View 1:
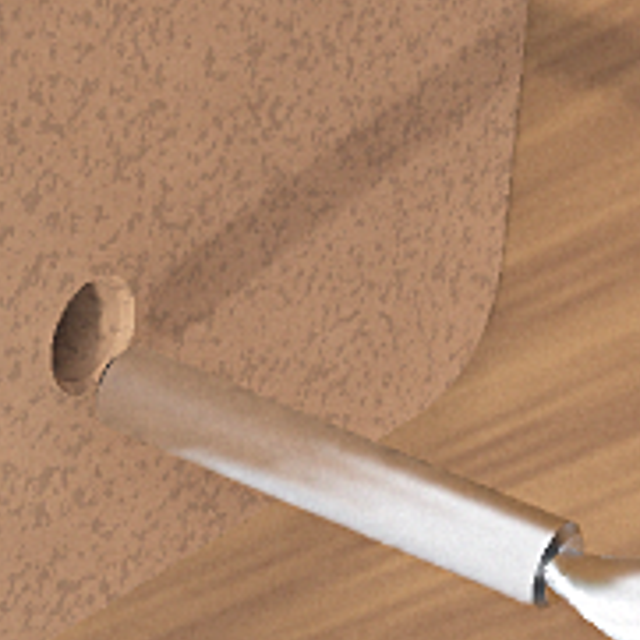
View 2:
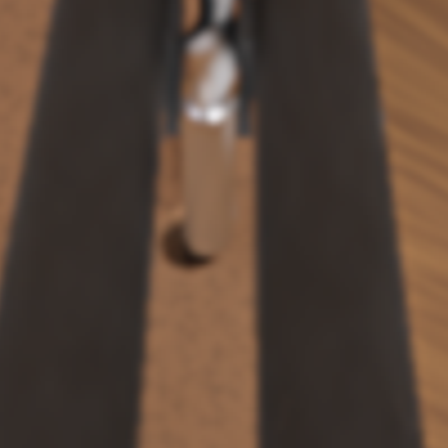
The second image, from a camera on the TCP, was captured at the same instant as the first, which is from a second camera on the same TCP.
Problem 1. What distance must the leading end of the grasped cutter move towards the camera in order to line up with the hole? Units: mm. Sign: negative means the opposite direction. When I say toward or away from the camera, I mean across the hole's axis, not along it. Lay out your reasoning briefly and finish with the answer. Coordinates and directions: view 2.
View 2: leading end at [208, 234], hole at [190, 237]
View 1: leading end at [118, 383], hole at [93, 334]
Let g be the gap along the axis, d the offset away from view 2's camera, and s the offset to the right in view 2
s ≈ 2.4 mm
In view 2 it looks 0.2 mm out along the axis: 0.41 g + 0.91 d - 0.01 s = 0.2
In view 1 it looks 2.8 mm out along the axis: 0.83 g + 0.44 d + 0.35 s = 2.8
Solving: g = 2.9 mm, d = -1.1 mm
=> -1.1
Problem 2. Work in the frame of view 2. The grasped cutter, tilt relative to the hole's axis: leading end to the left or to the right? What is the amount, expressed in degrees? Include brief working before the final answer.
Leading end at [208, 234]
50 mm back along its center line: [210, 31]
If it were straight, that would be at [194, 34]
The difference has a component of 16.3 px to the right
At about 9.5 px/mm, that's 16.3 / 9.5 = 1.7 mm
Its back end leans asin(1.7 / 50) = 2° that way, so its leading end points to the left
=> left, 2°
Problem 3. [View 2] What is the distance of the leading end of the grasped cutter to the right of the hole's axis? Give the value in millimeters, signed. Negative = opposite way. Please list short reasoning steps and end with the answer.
Leading end at [208, 234], hole at [190, 237]
Gap along the axis ≈ 3.0 mm
Pushed straight in, it lands at [209, 244]
Its miss has a component of 18.9 px to the right
Scale that way ≈ 7.71 px/mm
Offset = 18.9 / 7.71 = 2.5 mm
=> 2.5
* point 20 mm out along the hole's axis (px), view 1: [324, 422]
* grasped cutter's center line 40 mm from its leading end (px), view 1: [601, 584]
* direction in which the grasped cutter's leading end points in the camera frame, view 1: [-0.89, -0.33, 0.31]
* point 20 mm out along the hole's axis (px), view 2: [183, 168]
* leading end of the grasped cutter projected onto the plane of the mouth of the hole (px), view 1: [84, 370]
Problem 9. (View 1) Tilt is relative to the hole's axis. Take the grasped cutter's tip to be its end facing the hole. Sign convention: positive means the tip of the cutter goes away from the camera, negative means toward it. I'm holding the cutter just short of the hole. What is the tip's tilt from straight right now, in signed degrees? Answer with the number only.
-2
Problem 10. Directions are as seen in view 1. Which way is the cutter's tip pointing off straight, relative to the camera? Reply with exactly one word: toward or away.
toward
